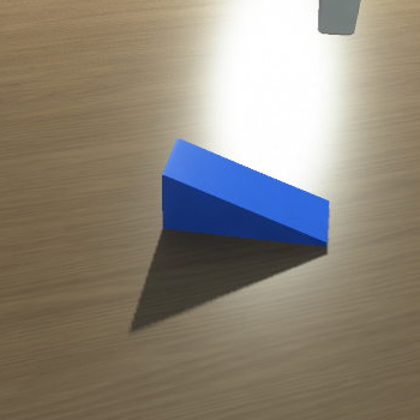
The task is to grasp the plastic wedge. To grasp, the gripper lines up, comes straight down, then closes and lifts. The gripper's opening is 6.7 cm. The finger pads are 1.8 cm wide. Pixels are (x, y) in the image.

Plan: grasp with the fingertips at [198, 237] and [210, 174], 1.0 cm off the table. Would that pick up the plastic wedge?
Yes
